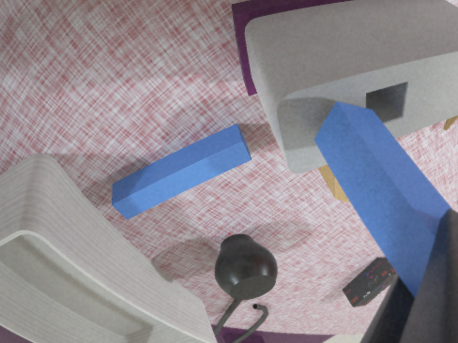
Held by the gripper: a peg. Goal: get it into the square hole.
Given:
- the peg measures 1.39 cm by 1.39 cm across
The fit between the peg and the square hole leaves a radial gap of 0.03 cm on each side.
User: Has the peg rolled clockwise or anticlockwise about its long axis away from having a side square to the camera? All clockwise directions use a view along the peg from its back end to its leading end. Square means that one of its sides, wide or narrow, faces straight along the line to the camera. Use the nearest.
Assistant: Anticlockwise
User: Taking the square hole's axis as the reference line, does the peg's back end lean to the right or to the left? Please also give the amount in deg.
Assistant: 1° left
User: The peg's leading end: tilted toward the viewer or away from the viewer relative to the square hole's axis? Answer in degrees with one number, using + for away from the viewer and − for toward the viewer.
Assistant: -2
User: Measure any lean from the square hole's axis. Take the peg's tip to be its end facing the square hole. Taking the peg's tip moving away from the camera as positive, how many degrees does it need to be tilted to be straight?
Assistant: 2°
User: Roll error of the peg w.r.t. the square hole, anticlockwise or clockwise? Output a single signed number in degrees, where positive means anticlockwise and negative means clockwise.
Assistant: -32
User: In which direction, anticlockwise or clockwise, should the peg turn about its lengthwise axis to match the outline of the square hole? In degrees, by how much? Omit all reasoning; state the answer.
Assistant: 32° anticlockwise
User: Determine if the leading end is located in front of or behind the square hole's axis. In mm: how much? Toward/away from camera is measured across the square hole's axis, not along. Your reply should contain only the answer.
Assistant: 8.1 mm in front
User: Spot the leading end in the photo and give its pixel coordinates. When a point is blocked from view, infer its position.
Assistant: [343, 123]
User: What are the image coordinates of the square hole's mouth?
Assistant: [385, 106]
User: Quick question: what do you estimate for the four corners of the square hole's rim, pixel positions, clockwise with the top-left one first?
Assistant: [366, 93], [407, 82], [402, 117], [365, 129]
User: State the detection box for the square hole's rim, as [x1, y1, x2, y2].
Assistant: [365, 82, 407, 129]
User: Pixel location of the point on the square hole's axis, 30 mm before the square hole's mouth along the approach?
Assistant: [443, 170]
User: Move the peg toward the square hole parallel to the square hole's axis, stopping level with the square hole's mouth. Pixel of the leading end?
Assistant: [340, 120]
